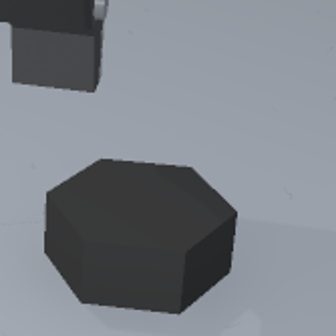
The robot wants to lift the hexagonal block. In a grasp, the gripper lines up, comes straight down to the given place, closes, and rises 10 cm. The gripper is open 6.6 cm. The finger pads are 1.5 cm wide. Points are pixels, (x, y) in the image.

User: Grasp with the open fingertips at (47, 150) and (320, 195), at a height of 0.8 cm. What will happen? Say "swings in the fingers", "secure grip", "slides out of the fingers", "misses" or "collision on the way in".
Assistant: misses
